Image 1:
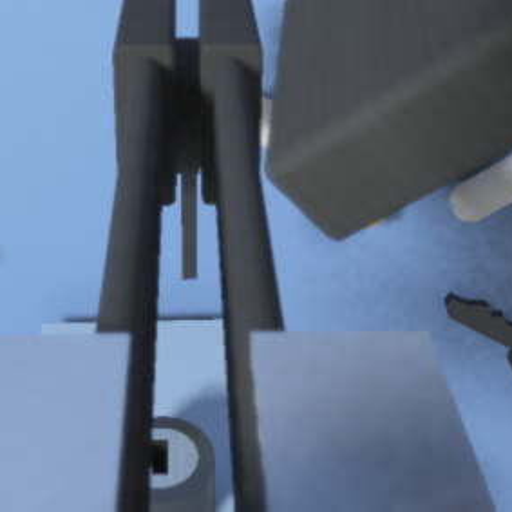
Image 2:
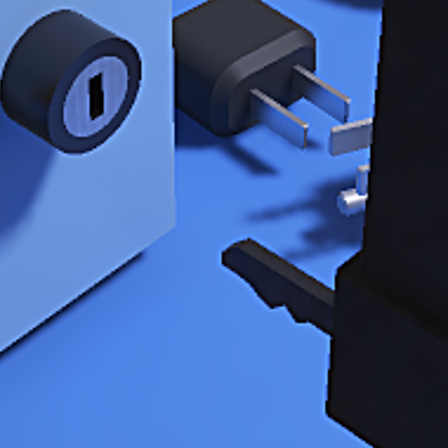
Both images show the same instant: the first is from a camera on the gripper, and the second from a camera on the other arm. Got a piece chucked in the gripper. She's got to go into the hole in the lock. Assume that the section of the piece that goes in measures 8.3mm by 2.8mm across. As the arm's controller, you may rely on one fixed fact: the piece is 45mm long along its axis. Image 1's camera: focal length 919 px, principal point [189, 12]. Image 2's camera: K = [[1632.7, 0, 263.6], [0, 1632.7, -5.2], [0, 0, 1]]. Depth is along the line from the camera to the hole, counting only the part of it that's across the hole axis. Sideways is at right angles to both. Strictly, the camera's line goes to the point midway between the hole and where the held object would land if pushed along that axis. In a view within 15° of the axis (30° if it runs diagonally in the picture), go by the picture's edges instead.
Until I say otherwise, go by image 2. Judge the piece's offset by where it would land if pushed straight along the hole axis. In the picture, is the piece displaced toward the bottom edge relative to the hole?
Yes
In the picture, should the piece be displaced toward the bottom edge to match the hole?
No
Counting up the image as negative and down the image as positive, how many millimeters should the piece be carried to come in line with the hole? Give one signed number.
-9.9 mm
